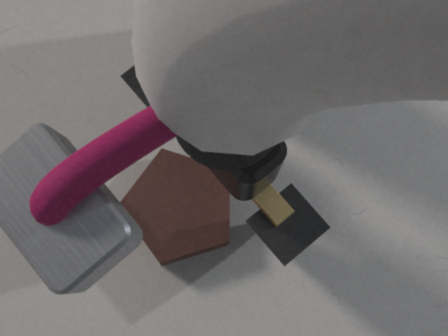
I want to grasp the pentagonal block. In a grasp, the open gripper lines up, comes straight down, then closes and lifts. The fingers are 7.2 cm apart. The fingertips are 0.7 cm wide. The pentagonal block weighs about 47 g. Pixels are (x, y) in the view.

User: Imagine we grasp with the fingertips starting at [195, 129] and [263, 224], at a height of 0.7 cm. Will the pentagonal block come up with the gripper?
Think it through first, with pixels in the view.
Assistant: Way in: clear.
The fingers overlap it by 1.0 cm from their tips.
They meet a corner or a slope.
That's too steep for friction to hold.
Answer: No.
